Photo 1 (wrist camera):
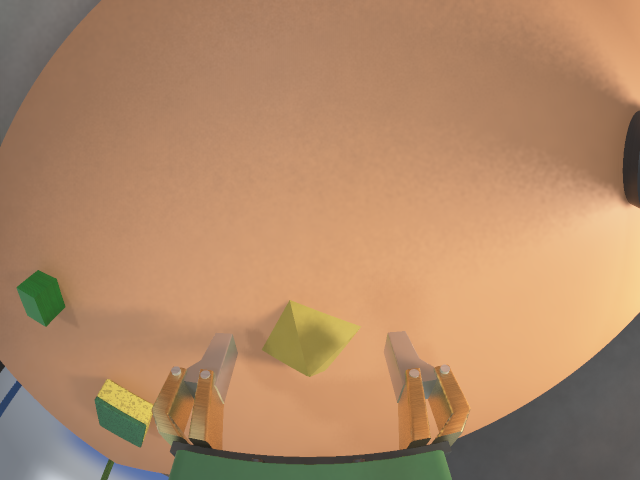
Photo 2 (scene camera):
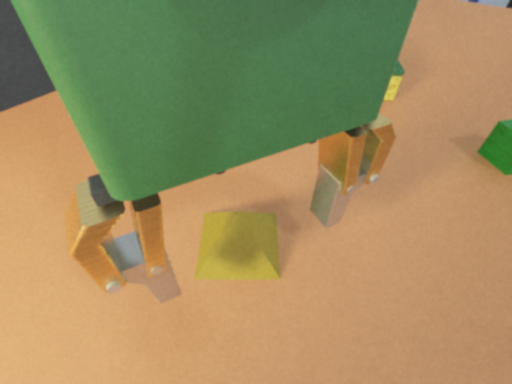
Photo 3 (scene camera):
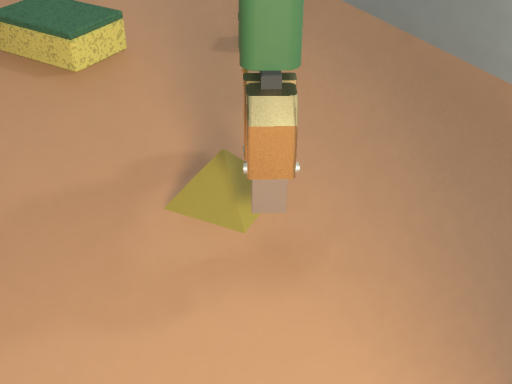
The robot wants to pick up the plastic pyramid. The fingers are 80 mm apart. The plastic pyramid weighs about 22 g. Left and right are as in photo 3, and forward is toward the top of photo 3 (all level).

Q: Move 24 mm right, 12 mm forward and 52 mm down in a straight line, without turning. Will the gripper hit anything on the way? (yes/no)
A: yes
